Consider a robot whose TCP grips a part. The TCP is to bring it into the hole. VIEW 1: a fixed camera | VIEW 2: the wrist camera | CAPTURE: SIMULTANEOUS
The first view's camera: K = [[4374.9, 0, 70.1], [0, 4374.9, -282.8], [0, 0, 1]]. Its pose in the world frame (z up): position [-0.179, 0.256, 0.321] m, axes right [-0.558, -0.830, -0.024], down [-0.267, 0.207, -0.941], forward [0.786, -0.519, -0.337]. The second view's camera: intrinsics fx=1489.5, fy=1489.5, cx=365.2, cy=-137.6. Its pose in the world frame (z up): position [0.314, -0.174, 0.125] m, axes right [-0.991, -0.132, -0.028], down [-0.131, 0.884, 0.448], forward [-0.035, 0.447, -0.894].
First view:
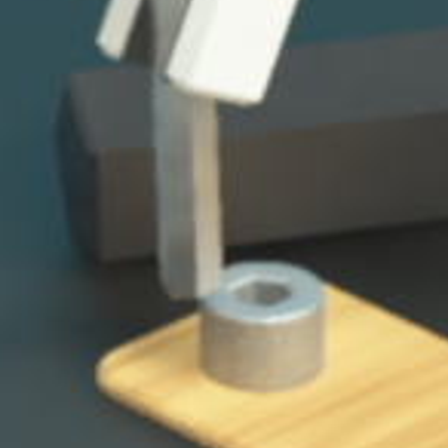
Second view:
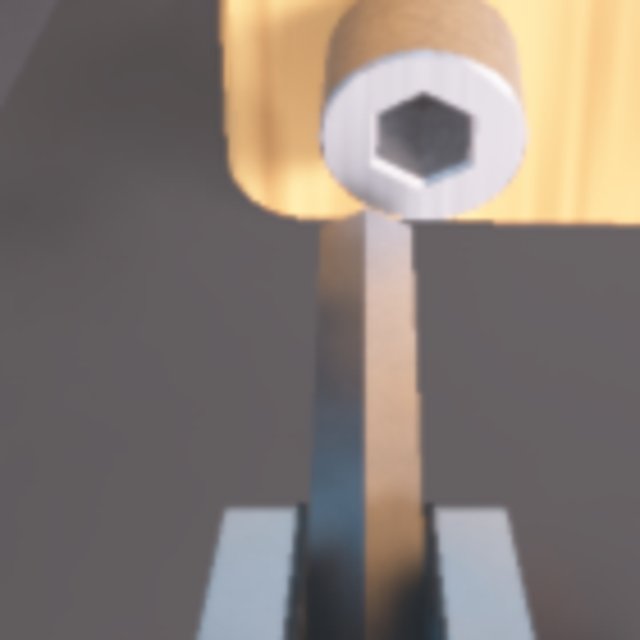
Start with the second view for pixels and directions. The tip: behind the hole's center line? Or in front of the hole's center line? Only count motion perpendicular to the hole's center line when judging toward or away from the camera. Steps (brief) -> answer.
The second view: tip at (365, 241), hole at (422, 140)
The first view: tip at (191, 285), hole at (261, 290)
Let g be the gap along the axis, d the offset away from the second view's camera, and s the offset to the right in the second view
s ≈ -5.1 mm
In the second view it looks 9.1 mm out along the axis: 0.6 g + 0.8 d + 0.02 s = 9.1
In the first view it looks 0.8 mm out along the axis: 0.89 g - 0.31 d - 0.33 s = 0.8
Solving: g = 2.4 mm, d = 9.7 mm
=> behind
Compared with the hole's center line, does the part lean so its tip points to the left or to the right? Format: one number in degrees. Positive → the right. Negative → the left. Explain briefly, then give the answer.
Tip at (365, 241)
30 mm back along its center line: (365, 529)
If it were straight, that would be at (354, 515)
The difference has a component of 11.4 px to the right
At about 13.45 px/mm, that's 11.4 / 13.45 = 0.8 mm
Its tail end leans asin(0.8 / 30) = 2° that way, so its tip points to the left
=> -2
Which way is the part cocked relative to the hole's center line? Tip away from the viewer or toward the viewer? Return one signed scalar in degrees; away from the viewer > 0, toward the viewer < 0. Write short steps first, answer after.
If it were straight, the part would be seen about 41° from end-on
It's seen about 44° from end-on
Its tail end leans 44 - 41 = 3° away from the viewer, so its tip points toward the viewer
=> -3
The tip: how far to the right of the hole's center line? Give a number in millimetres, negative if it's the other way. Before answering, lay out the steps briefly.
Tip at (365, 241), hole at (422, 140)
Gap along the axis ≈ 2.5 mm
Pushed straight in, it lands at (366, 224)
Its miss has a component of 55.0 px to the left
Scale that way ≈ 10.87 px/mm
Offset = 55.0 / 10.87 = 5.1 mm
=> -5.1
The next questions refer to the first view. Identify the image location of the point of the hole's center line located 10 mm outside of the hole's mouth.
(261, 230)
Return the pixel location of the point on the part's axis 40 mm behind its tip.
(182, 48)
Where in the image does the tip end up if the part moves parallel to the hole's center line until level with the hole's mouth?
(191, 300)
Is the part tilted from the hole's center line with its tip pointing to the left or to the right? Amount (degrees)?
right, 1°
